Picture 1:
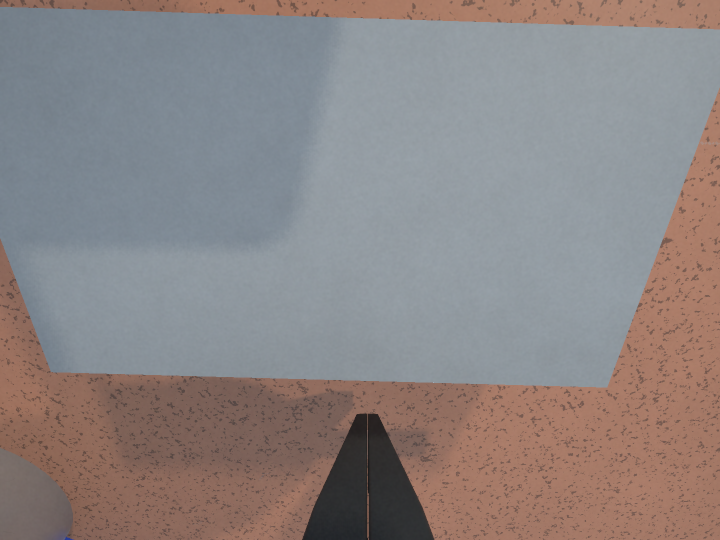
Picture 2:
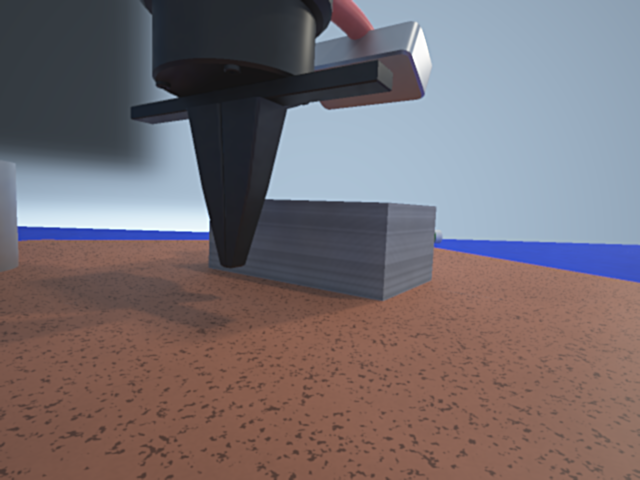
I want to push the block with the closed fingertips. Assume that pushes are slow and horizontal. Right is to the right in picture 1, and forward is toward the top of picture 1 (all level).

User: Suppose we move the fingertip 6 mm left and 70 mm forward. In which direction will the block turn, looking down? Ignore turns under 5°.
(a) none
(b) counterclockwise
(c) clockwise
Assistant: a

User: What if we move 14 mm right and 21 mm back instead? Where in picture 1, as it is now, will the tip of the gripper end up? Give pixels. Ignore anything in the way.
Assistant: [411, 469]

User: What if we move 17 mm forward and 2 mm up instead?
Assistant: [367, 381]
